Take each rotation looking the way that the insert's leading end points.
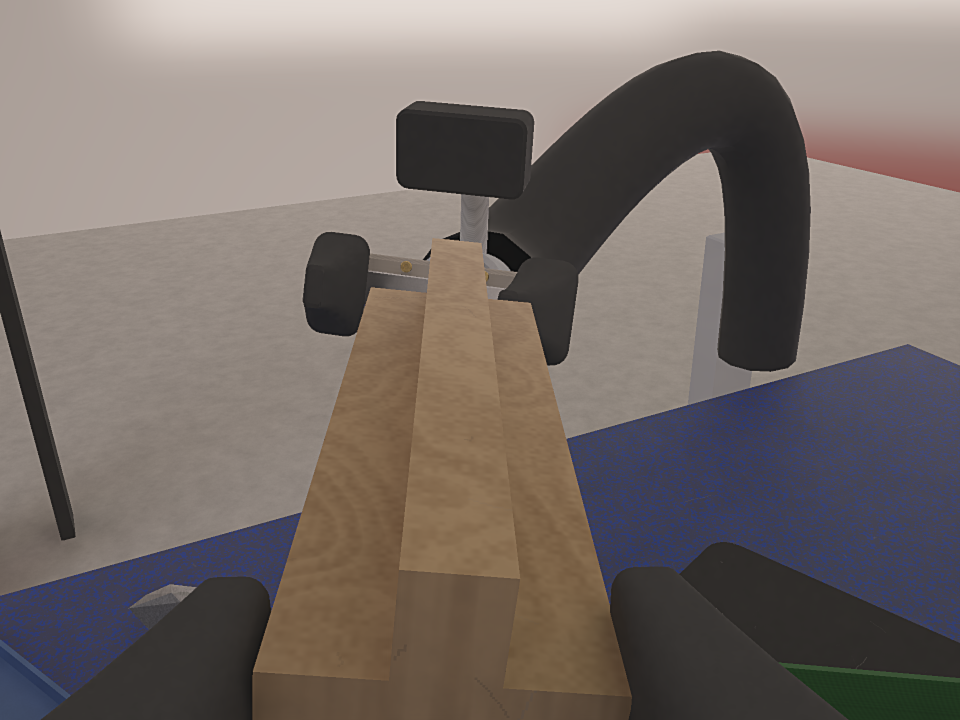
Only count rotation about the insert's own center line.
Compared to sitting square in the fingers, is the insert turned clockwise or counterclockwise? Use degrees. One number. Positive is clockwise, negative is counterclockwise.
6.9
